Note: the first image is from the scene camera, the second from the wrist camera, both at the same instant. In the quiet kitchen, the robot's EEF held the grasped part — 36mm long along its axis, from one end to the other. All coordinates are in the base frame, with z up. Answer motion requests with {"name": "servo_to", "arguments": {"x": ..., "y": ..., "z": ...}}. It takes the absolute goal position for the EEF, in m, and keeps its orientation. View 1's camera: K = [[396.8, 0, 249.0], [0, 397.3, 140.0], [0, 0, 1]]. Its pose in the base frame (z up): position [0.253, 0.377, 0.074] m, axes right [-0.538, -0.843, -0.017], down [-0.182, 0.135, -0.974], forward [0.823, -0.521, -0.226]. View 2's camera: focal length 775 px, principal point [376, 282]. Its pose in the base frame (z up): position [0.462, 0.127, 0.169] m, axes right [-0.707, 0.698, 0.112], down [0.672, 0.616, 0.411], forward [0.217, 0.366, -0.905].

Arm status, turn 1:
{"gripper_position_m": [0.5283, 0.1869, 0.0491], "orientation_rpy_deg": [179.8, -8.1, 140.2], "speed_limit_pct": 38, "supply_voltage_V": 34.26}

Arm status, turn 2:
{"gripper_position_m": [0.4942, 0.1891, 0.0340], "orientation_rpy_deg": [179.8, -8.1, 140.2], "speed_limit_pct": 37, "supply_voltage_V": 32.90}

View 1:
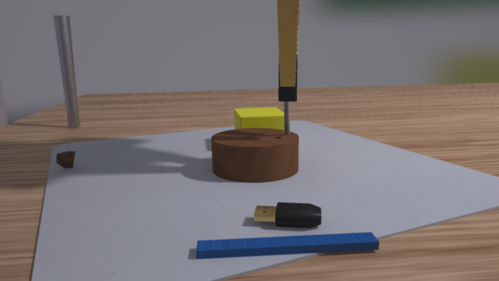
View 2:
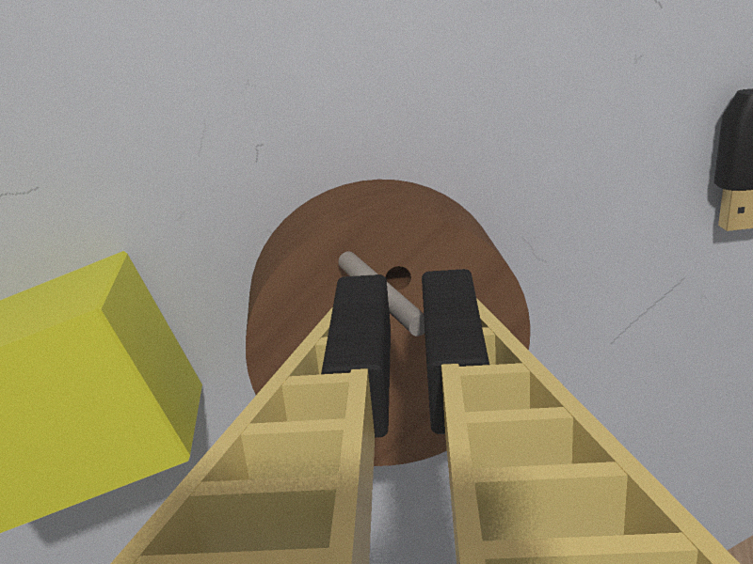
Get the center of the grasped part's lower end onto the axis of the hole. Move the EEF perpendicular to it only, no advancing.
{"name": "servo_to", "arguments": {"x": 0.4897, "y": 0.2015, "z": 0.0340}}

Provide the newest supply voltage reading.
32.90 V

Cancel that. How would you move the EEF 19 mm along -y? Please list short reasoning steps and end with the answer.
Now at [0.4942, 0.1891, 0.0340]
Move by [0.0000, -0.0190, 0.0000]
x: 0.4942 + 0.0000 = 0.4942
y: 0.1891 - 0.0190 = 0.1701
z: 0.0340 + 0.0000 = 0.0340
Answer: {"name": "servo_to", "arguments": {"x": 0.4942, "y": 0.1701, "z": 0.0340}}

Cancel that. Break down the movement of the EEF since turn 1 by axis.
[-0.0341, 0.0022, -0.0151]
